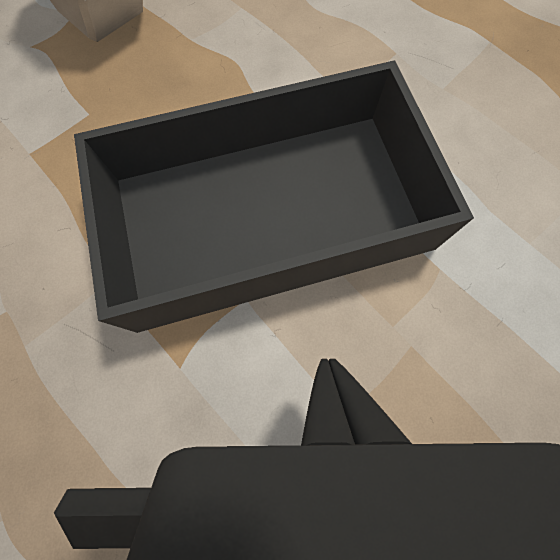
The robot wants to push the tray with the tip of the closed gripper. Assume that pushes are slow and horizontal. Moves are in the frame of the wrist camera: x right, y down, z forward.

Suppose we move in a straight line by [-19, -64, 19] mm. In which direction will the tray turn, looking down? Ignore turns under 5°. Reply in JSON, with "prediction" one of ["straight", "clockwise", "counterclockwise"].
{"prediction": "straight"}

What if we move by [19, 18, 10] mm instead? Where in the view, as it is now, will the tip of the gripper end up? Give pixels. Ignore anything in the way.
[370, 415]

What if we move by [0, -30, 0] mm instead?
[326, 293]

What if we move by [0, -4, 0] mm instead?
[326, 366]

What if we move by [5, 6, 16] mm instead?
[333, 378]

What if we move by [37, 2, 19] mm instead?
[407, 367]
